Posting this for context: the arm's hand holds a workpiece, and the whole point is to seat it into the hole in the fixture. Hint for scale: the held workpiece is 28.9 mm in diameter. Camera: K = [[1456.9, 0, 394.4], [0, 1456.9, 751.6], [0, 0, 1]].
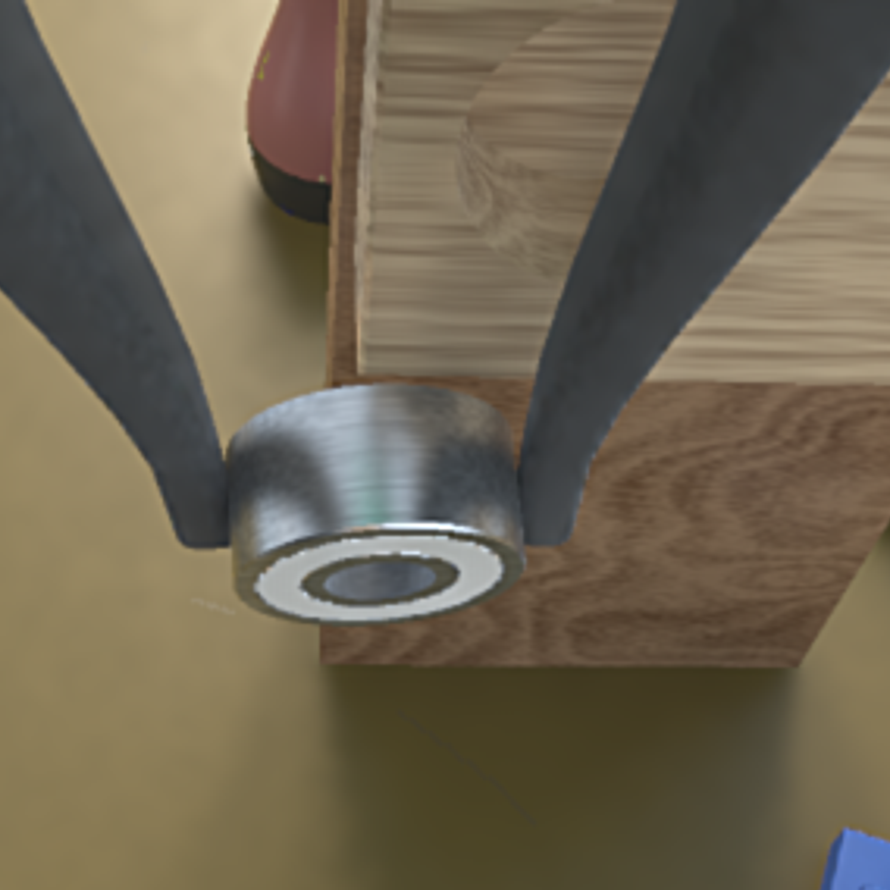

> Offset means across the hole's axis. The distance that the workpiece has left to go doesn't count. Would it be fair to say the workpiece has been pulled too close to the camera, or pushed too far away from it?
pushed
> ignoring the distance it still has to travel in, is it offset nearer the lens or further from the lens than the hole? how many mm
further from the lens, 29.5 mm
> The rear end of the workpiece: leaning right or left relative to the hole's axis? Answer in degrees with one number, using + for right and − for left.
1
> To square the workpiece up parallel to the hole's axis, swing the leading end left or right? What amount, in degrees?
1 deg right
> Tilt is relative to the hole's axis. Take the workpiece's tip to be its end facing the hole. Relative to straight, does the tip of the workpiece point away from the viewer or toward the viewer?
toward
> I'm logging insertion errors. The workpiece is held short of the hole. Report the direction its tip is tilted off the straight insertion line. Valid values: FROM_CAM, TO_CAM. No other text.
TO_CAM
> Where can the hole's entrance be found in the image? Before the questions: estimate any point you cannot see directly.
[633, 156]
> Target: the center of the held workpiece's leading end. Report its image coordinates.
[369, 451]
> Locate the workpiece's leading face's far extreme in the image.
[384, 505]
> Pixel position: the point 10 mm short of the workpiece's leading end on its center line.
[377, 545]
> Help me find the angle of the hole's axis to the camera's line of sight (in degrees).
42
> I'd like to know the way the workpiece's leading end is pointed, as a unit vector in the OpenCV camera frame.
[-0.08, -0.97, 0.22]
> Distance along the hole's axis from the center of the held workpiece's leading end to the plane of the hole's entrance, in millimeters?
4.1 mm
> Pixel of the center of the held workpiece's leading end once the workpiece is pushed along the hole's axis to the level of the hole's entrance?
[368, 419]
